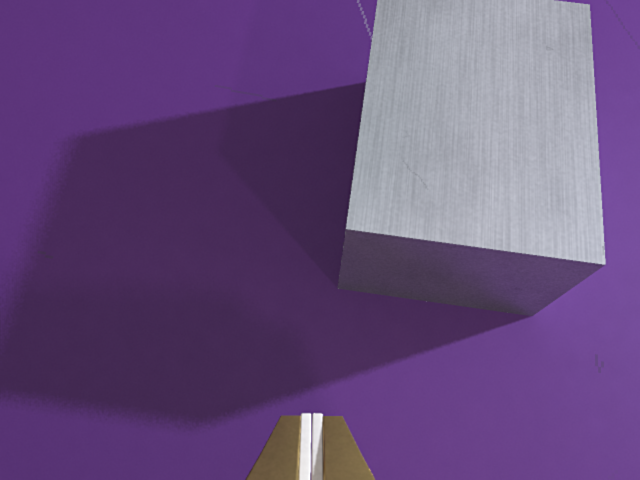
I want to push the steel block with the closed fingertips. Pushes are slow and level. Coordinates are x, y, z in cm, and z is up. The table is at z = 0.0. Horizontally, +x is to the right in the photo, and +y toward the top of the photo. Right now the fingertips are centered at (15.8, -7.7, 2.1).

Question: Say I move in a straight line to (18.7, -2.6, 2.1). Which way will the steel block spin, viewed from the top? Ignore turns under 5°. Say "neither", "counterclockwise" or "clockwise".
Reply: neither
